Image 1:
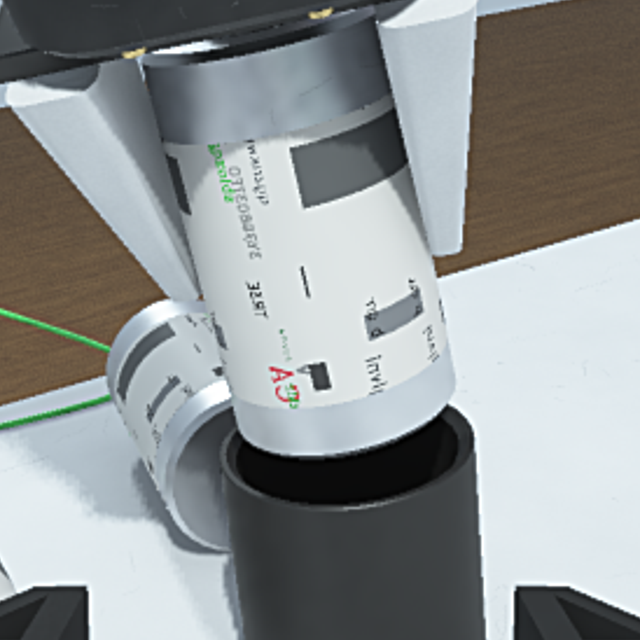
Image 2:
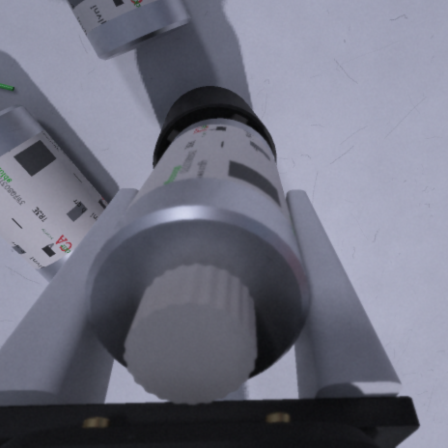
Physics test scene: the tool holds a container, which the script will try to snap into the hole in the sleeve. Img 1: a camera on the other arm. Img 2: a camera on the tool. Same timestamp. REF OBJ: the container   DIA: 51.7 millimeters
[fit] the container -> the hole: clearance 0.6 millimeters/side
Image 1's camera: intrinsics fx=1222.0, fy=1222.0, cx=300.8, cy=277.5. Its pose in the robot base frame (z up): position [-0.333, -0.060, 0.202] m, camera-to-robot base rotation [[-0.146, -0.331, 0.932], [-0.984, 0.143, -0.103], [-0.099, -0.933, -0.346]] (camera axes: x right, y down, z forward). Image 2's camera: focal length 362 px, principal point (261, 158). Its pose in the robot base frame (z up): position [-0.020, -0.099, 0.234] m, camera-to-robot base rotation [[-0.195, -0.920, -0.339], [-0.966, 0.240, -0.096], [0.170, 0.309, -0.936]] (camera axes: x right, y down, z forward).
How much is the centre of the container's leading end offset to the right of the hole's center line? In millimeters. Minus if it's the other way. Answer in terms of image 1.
1.2
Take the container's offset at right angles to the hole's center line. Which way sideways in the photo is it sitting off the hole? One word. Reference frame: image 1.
right
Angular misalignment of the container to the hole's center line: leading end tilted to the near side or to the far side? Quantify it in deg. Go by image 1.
0°
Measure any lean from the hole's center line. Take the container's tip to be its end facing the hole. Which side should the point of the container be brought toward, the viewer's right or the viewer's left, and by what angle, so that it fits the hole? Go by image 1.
The viewer's left, 7°
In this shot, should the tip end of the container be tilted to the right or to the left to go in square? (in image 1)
It should be tilted to the left.
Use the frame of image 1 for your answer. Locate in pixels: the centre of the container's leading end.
(347, 405)
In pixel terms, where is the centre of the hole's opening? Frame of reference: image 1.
(345, 441)
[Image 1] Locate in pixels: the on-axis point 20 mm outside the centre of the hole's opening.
(338, 363)
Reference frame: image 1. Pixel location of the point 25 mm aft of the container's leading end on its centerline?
(325, 307)
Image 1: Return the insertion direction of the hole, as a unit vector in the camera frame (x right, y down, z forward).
[0.10, 0.93, 0.35]
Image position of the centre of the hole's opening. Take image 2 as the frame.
(216, 164)
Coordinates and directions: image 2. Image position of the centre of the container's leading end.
(220, 172)
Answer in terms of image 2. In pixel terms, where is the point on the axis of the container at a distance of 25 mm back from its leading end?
(217, 194)
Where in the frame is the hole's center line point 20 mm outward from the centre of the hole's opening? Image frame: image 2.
(219, 179)
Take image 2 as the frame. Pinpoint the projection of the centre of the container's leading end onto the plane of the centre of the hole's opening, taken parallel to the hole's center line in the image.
(219, 165)
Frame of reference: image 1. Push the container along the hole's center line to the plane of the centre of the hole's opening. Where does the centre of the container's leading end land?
(351, 441)
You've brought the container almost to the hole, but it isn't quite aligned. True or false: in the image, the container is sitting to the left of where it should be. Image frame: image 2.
False
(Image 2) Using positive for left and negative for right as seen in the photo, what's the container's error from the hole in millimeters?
-1.2 mm
